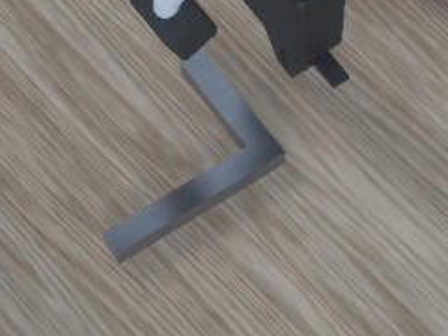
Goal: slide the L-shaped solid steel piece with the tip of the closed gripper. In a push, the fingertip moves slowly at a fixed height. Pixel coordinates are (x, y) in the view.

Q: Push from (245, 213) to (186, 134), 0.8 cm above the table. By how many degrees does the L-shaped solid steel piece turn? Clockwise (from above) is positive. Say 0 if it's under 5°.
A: 0

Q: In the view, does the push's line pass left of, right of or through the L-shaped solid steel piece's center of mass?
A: Through it

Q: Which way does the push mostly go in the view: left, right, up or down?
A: up
